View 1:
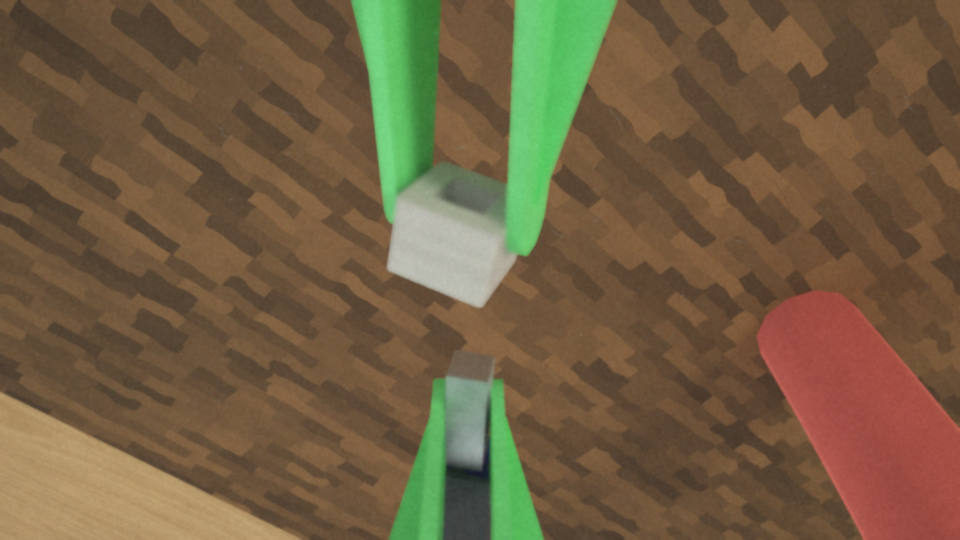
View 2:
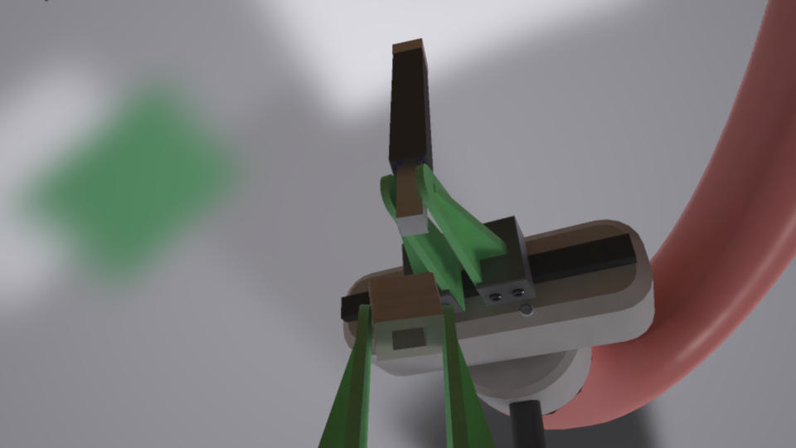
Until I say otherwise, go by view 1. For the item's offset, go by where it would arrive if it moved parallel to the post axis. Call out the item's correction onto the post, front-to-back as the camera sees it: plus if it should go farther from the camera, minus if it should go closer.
+1.4 mm
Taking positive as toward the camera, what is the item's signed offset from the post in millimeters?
+1.4 mm
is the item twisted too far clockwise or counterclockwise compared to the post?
clockwise
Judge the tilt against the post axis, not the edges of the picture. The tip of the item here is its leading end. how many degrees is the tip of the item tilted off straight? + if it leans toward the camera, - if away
-2°
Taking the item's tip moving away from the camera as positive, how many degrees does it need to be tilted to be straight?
-2°
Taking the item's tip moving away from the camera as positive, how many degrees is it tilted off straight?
2°
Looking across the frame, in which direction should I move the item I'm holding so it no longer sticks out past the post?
To the right.
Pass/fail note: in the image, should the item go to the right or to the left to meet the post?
To the right
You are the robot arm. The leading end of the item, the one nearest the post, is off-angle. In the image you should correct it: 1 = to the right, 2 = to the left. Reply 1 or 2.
1
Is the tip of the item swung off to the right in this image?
No.
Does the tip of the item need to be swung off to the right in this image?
Yes.
